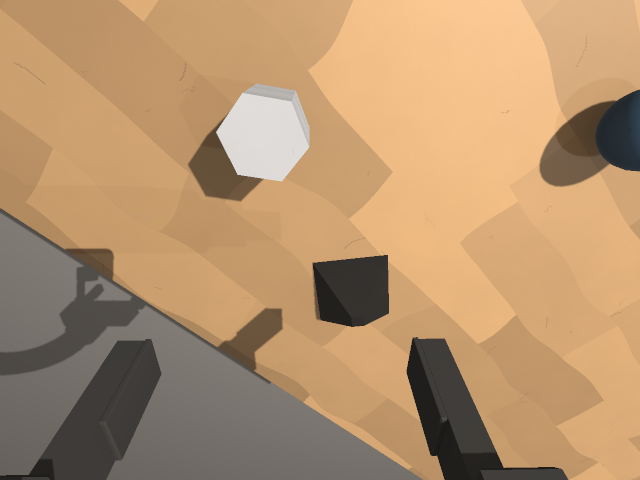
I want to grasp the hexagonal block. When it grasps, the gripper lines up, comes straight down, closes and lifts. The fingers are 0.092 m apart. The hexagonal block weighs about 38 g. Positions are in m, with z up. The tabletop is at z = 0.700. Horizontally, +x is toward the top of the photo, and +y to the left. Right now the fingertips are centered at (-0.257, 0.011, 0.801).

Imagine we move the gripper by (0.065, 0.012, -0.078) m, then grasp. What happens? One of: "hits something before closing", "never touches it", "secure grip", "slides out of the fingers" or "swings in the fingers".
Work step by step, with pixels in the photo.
Open fingertips: (164, 129) and (360, 131)
Their height above the table: 0.023 m
Way in: clear.
The fingers overlap it by 0.019 m from their tips.
Width at the pads: 0.038 m
Once gripped, the pads press on it head-on.
Weight: about 38 g
Center of mass: (268, 129), 0.001 m horizontally from the middle of where it's gripped
The pads can hold that.
Answer: secure grip
